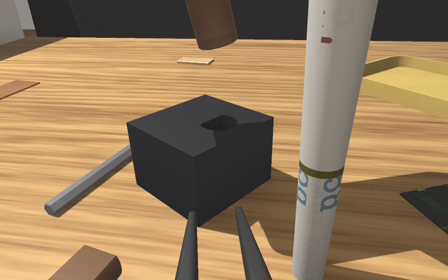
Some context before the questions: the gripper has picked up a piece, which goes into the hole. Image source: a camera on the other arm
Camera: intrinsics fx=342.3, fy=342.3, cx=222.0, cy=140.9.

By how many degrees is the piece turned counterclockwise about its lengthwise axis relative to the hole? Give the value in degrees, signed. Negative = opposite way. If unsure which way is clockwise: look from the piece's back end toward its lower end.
-35
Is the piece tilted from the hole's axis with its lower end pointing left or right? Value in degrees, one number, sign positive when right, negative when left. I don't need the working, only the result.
13
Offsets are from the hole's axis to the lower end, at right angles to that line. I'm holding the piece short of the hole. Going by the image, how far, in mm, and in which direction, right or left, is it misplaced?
0.9 mm, right
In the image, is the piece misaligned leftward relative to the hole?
No
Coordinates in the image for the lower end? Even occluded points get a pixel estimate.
(218, 43)
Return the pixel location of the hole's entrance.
(219, 122)
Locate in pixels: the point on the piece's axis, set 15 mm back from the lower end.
(210, 14)
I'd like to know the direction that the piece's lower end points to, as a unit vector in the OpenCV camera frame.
[0.25, 0.85, 0.47]
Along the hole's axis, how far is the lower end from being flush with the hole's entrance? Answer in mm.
45.7 mm
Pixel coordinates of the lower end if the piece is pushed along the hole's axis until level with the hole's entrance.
(220, 123)
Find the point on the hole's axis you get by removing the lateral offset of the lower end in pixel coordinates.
(216, 43)
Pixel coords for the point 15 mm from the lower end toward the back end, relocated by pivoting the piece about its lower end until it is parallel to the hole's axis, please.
(217, 13)
